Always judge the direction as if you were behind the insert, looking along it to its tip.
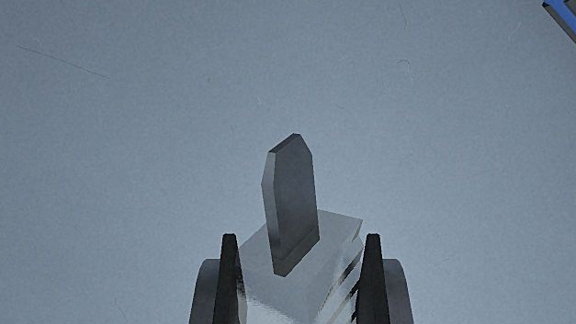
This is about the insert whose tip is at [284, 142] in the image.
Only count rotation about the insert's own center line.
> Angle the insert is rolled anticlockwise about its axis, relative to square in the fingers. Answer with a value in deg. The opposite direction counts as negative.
31

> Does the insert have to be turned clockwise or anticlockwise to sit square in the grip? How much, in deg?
clockwise, 31°
